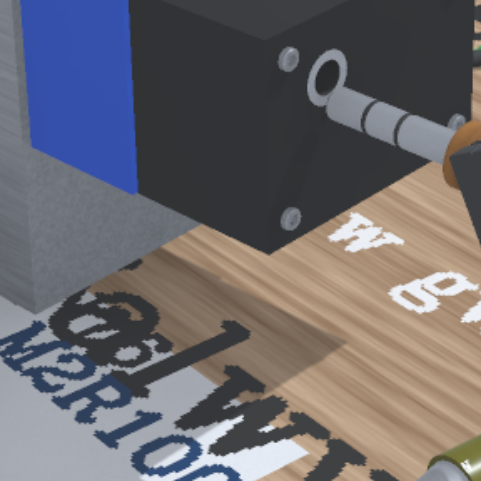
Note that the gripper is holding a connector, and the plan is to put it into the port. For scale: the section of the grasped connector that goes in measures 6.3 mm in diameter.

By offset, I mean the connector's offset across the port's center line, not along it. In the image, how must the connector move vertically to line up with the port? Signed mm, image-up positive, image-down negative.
+3.6 mm

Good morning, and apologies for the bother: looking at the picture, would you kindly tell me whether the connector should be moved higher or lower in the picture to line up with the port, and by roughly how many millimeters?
Higher, by 3.6 mm

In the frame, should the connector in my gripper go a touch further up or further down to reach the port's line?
up

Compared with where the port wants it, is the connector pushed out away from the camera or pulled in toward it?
Pushed out

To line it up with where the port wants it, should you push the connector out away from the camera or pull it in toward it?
Pull in

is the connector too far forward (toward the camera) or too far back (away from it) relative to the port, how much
too far back, 2.3 mm
